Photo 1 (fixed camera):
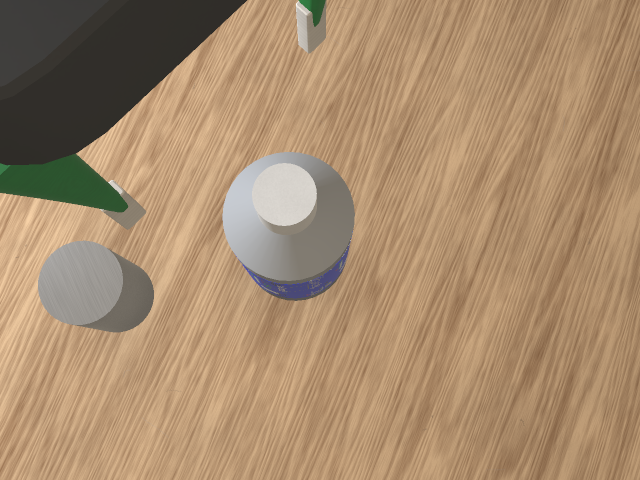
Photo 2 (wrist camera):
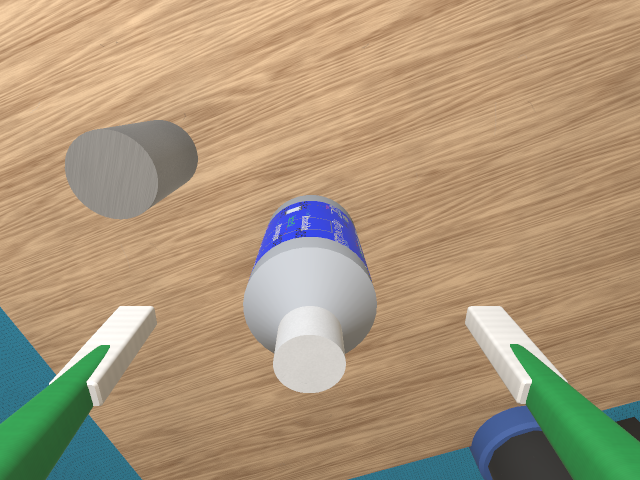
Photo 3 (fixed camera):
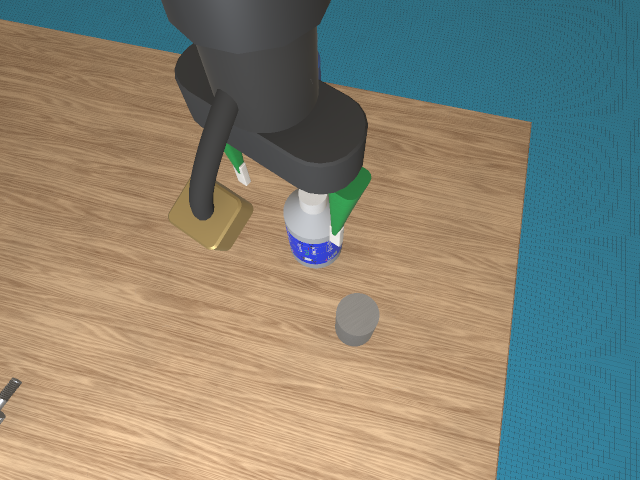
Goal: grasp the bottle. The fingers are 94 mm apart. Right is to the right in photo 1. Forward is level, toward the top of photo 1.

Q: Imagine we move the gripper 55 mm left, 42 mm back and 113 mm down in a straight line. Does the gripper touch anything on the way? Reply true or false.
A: true
